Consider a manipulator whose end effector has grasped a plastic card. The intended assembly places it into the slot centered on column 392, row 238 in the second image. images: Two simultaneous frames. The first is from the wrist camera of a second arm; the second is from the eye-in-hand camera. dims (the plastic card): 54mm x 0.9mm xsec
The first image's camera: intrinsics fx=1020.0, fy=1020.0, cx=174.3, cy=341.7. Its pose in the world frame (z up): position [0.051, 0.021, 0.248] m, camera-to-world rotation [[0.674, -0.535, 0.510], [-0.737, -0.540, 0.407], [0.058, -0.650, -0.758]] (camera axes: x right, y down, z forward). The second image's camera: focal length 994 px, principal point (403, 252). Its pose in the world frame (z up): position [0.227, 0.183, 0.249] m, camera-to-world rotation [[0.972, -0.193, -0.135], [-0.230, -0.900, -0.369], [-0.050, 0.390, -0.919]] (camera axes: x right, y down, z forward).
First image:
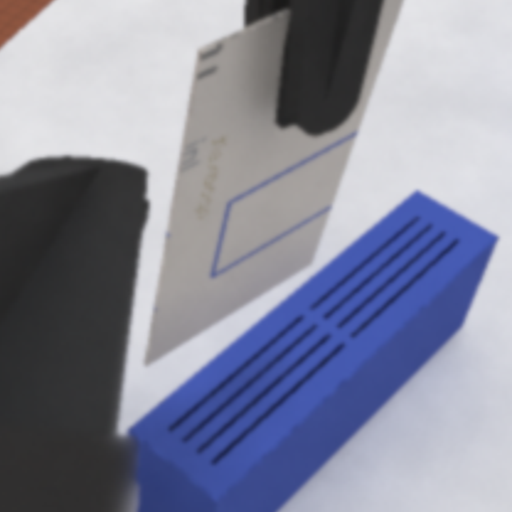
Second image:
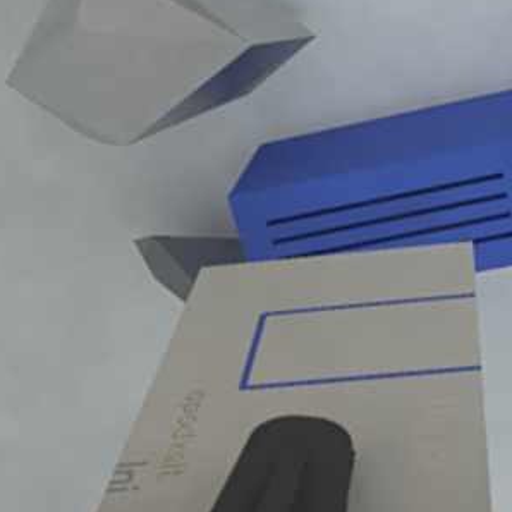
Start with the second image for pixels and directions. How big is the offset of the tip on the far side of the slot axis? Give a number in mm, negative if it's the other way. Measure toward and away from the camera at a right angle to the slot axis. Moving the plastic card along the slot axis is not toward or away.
-5.3
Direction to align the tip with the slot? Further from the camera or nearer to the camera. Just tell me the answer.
further
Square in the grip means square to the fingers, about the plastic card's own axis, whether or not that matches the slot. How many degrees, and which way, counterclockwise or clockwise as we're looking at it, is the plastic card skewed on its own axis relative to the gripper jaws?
11 degrees counterclockwise
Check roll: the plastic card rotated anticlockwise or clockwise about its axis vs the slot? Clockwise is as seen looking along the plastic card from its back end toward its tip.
clockwise
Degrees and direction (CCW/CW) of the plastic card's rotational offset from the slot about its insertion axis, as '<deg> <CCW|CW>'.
6 CW
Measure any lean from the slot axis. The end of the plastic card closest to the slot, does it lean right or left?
It leans left.
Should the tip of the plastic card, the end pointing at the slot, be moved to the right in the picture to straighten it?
Yes
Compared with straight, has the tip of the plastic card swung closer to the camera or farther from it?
closer
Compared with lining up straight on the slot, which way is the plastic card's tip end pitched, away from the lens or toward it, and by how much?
Toward the lens, 5°
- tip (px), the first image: (232, 312)
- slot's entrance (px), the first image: (267, 390)
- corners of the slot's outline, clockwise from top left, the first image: (197, 448), (326, 334), (330, 337), (202, 452)
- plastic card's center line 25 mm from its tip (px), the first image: (251, 240)
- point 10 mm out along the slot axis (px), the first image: (272, 365)
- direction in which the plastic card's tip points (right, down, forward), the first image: [-0.12, 0.60, 0.79]
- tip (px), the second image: (335, 256)
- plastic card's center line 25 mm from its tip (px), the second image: (323, 323)
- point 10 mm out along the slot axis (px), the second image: (389, 255)
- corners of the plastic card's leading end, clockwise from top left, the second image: (208, 266), (465, 241), (465, 245), (209, 270)
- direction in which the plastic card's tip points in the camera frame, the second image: [0.03, -0.47, 0.88]
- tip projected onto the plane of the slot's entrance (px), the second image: (350, 206)
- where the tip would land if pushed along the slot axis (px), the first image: (221, 386)
